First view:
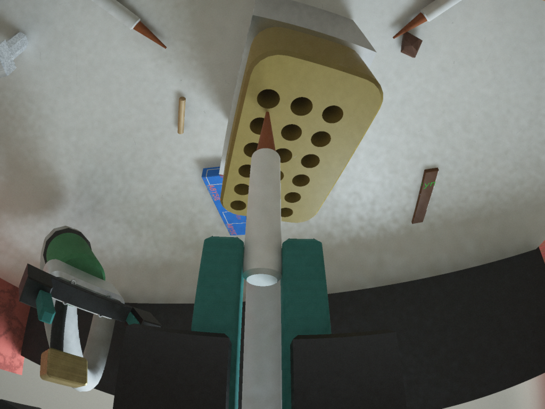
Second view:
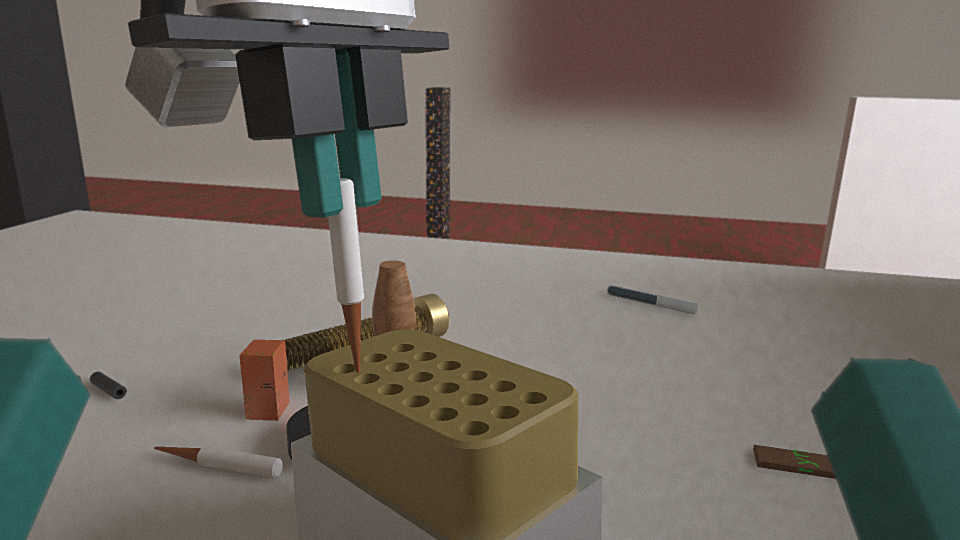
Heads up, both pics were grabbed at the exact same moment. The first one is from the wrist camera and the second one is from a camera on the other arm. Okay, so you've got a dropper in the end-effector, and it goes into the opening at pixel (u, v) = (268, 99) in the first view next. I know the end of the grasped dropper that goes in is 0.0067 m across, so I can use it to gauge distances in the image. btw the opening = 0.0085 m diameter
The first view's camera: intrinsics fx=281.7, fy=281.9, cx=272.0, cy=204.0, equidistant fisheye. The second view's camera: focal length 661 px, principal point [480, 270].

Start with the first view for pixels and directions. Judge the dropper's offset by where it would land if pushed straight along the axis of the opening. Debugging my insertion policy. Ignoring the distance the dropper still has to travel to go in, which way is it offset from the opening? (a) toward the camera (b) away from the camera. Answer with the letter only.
b
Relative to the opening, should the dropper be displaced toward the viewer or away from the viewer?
Toward the viewer
